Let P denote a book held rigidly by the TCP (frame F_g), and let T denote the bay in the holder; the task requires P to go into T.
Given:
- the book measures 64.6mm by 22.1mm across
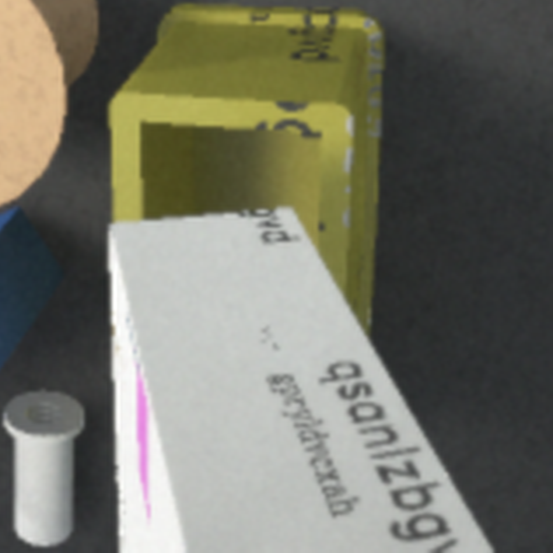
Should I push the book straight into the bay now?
No. Swing the book's rear end 21 deg left and 6 deg farther from the camera, pivoting on its tip. Move the book 2.5 mm farther from the camera. Then push it straight in.

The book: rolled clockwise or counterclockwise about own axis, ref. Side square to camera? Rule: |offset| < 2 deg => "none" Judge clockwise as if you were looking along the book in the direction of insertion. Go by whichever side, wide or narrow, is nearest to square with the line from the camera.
clockwise
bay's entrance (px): [227, 328]
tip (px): [200, 424]
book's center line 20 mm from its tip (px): [228, 518]
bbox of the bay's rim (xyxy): [139, 121, 321, 501]
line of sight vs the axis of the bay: 34 deg
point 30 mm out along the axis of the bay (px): [183, 441]
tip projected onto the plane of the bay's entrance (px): [240, 318]
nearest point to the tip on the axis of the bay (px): [186, 434]
